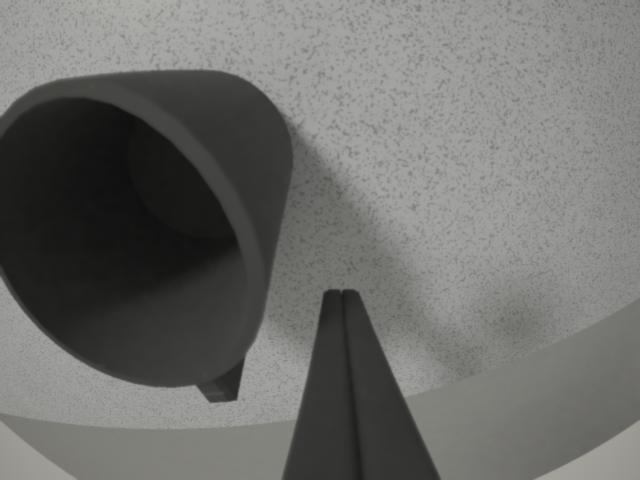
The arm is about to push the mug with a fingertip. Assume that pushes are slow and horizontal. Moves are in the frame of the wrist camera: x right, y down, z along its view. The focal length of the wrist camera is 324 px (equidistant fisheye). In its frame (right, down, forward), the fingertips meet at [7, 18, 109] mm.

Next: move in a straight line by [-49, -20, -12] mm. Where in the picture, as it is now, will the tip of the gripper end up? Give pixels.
[187, 233]

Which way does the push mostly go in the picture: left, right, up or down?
left

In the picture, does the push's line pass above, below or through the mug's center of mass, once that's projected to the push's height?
Through it

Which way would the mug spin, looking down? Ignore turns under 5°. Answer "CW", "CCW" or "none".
none
